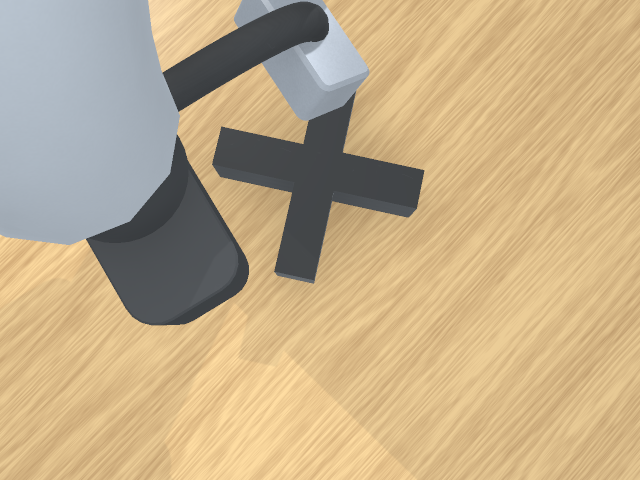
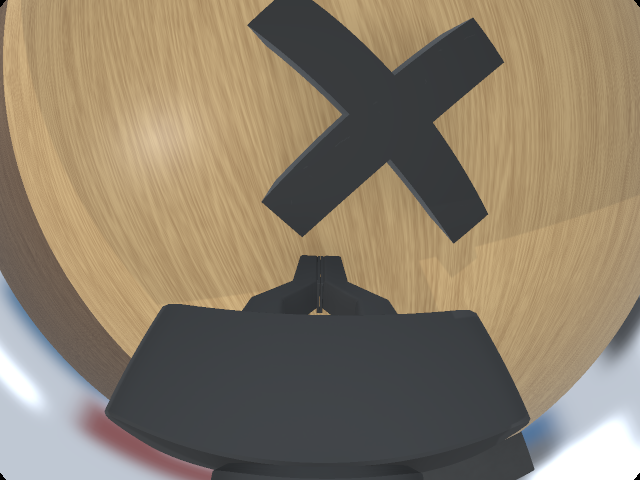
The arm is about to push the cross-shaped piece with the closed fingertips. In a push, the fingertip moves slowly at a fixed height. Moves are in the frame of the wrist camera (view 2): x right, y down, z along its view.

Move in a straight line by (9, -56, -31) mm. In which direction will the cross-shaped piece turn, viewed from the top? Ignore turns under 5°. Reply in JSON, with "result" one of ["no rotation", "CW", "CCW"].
{"result": "CW"}
